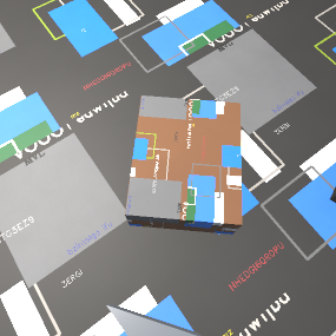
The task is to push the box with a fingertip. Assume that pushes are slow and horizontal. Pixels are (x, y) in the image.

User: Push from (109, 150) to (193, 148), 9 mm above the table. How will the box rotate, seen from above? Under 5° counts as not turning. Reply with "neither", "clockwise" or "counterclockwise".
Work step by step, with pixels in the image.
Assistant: In the image, it goes mostly right.
The center of mass is at (185, 163).
The push's line passes above the center of mass.
Pushing right, above the center of mass, turns it clockwise.
Answer: clockwise
